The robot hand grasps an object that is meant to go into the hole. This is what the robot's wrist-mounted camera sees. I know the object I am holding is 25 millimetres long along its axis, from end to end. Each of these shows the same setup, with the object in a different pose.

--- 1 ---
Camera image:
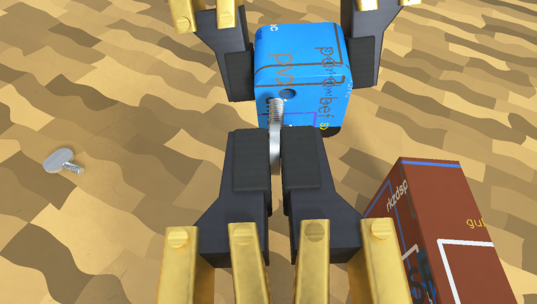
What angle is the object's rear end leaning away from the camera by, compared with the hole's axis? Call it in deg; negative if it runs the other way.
-2
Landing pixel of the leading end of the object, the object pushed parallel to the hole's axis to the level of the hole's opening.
(276, 85)
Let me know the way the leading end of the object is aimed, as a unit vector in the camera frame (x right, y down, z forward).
[0.04, -0.85, 0.52]

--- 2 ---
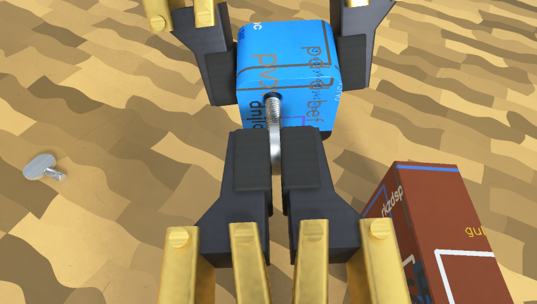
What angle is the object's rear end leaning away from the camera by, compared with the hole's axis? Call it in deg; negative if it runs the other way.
0
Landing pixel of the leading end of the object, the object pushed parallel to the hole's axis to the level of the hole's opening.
(272, 98)
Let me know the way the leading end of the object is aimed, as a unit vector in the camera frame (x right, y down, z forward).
[-0.03, -0.87, 0.49]

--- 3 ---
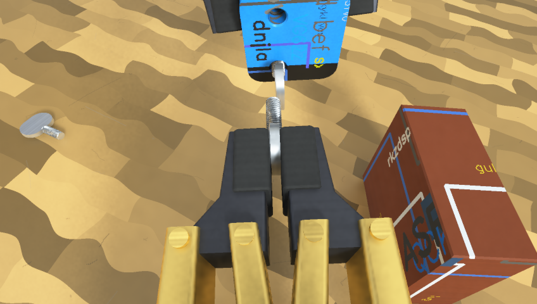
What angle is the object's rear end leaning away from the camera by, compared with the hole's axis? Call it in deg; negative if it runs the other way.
1
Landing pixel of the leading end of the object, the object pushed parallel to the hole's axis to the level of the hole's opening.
(270, 54)
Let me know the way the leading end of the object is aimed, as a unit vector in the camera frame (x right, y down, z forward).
[-0.02, -0.88, 0.47]

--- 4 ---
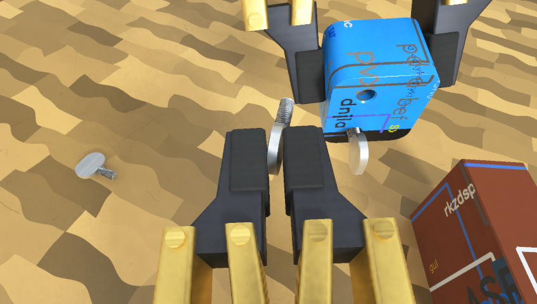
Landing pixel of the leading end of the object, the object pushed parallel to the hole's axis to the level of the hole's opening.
(287, 98)
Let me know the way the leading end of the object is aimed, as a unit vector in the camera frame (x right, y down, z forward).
[0.22, -0.86, 0.47]

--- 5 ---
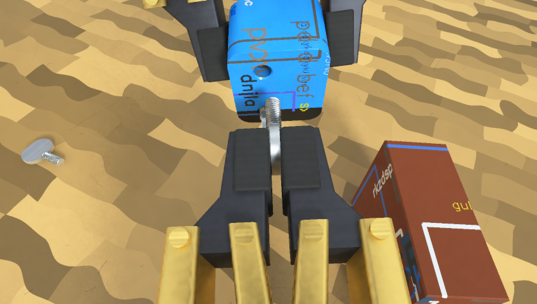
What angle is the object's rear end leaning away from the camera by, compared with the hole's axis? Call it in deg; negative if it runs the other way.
0
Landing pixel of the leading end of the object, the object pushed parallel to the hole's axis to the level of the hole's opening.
(271, 76)
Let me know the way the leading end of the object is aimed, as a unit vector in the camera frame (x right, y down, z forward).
[-0.03, -0.87, 0.49]

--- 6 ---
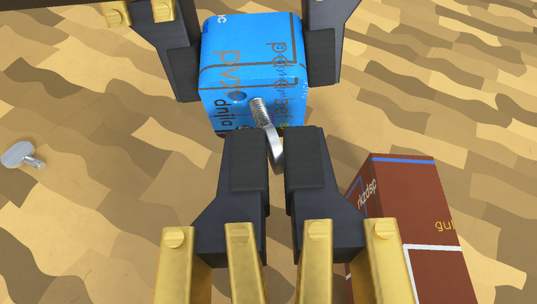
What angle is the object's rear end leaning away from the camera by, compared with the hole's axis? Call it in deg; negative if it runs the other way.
-2
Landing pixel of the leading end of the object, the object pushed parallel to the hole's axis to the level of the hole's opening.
(256, 99)
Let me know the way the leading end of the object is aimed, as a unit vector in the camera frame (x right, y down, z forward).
[-0.30, -0.86, 0.40]

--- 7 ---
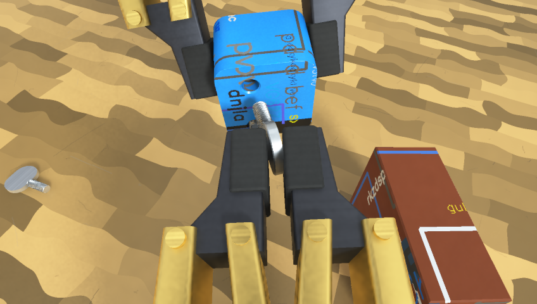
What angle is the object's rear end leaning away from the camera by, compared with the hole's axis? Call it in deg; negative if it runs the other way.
-5
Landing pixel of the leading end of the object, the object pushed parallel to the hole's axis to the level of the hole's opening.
(257, 90)
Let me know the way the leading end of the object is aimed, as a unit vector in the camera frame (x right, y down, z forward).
[-0.25, -0.78, 0.57]

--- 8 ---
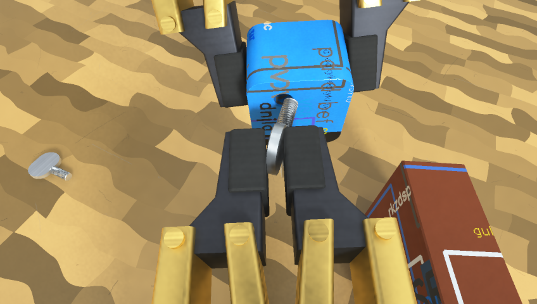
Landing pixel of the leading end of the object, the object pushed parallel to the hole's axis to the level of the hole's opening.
(290, 100)
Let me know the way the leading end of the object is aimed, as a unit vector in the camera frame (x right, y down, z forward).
[0.27, -0.85, 0.45]
